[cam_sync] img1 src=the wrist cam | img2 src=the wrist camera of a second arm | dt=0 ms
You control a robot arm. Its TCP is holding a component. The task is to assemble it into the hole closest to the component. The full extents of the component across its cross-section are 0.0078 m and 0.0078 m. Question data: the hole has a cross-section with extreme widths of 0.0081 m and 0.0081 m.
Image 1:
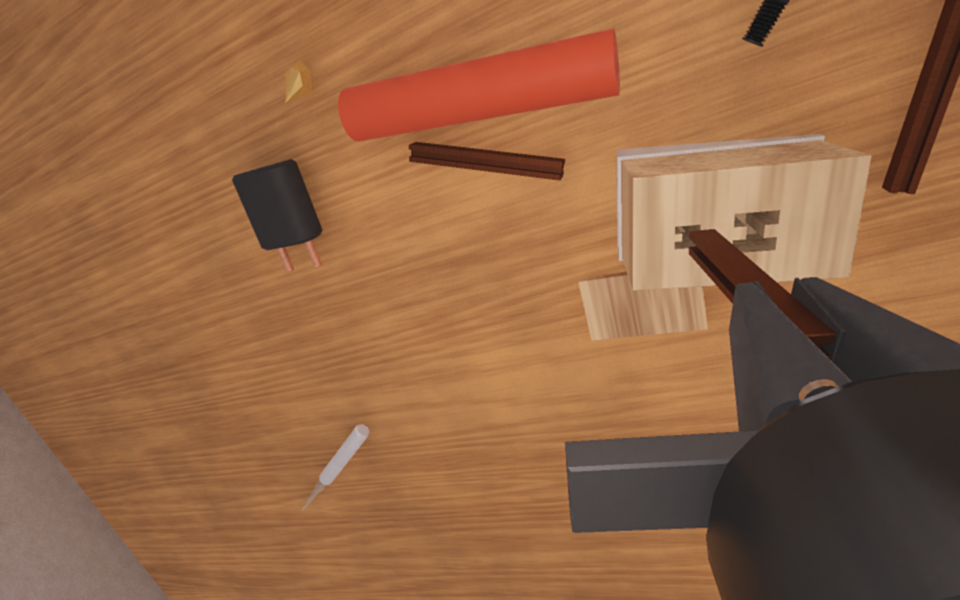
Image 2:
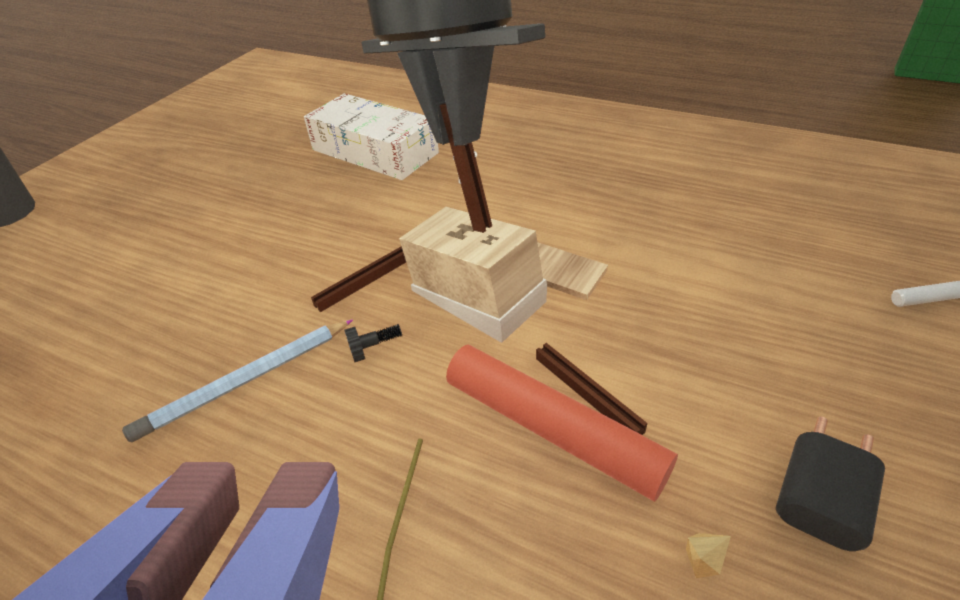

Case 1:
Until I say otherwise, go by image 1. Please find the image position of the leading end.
(701, 241)
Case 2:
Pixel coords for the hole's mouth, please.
(687, 237)
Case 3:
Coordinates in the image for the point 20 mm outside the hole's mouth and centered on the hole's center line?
(702, 258)
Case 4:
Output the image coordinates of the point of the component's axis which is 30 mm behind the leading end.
(736, 276)
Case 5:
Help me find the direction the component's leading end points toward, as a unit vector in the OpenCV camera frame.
[0.07, -0.42, 0.90]
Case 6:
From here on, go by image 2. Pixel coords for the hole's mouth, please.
(489, 239)
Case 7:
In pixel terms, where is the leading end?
(483, 228)
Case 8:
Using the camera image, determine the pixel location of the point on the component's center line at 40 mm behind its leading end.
(465, 160)
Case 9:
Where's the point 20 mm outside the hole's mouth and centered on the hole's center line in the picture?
(483, 207)
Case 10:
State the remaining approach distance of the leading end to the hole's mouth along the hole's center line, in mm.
6.8 mm
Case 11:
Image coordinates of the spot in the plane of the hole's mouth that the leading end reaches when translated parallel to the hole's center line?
(485, 239)
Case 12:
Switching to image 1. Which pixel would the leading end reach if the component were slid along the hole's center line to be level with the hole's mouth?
(695, 234)
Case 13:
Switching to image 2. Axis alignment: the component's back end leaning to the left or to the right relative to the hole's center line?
left
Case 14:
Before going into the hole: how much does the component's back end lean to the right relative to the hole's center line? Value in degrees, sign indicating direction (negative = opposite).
-2
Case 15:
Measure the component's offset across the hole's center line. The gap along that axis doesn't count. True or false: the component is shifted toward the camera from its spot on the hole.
False
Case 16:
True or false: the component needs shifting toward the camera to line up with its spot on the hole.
True
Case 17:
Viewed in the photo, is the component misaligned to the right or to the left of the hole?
Left
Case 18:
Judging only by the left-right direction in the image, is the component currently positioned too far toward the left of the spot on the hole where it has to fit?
Yes
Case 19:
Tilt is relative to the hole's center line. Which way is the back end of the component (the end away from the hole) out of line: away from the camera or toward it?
Away from the camera
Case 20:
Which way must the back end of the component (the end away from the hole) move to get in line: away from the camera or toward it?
Toward it
